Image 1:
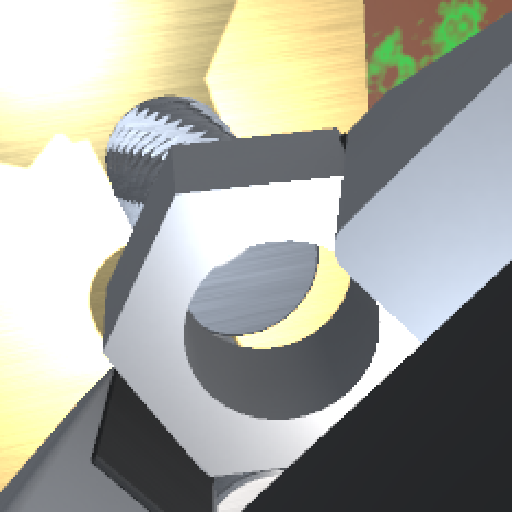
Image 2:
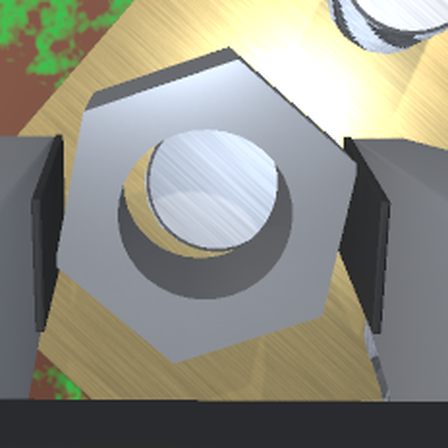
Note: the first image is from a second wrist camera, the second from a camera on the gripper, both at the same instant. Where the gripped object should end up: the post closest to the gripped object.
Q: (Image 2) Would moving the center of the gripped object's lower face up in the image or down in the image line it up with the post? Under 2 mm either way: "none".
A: none

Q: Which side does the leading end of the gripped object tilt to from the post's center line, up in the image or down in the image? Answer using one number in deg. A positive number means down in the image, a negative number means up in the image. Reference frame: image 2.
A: -8

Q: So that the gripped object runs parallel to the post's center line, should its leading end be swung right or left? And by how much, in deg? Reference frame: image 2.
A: right, 7°
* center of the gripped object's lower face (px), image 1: (265, 269)
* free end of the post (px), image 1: (244, 265)
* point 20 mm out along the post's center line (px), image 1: (287, 324)
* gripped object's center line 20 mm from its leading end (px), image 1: (281, 331)
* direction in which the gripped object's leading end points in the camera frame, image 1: [-0.08, -0.37, 0.93]
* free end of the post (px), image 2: (215, 182)
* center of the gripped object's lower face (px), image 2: (200, 183)
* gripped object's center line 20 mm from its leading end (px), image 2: (205, 215)
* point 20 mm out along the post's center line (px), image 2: (205, 192)
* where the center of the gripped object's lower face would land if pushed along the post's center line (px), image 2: (203, 181)
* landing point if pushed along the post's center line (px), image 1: (254, 255)

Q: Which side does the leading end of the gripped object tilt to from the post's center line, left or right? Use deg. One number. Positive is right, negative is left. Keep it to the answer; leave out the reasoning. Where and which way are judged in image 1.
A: 11

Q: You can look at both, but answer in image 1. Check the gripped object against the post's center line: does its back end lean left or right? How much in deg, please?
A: left, 11°
